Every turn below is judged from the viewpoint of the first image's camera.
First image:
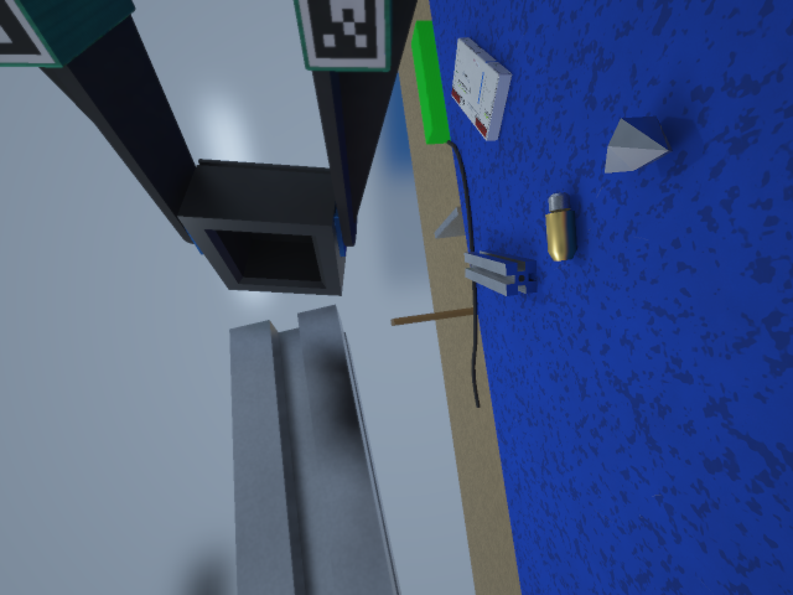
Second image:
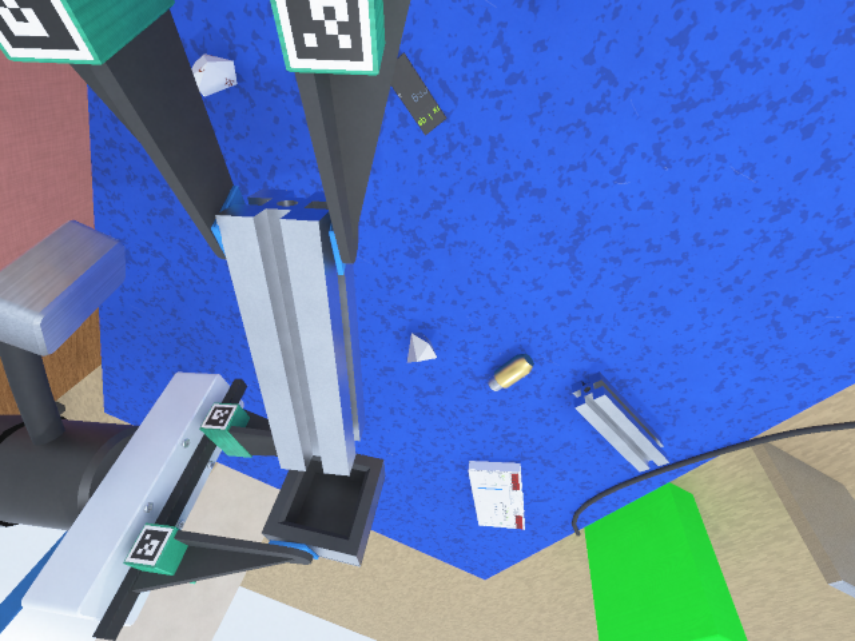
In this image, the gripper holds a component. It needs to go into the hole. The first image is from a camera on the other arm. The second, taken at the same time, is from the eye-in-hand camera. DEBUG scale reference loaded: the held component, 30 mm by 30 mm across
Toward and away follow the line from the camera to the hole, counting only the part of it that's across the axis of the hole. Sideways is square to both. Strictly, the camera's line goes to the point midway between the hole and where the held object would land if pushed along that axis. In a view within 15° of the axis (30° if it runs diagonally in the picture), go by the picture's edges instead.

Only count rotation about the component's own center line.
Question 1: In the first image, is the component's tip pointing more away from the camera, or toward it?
away
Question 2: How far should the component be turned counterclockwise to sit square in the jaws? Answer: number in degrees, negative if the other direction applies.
5
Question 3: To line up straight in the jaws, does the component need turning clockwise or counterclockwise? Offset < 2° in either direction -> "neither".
counterclockwise
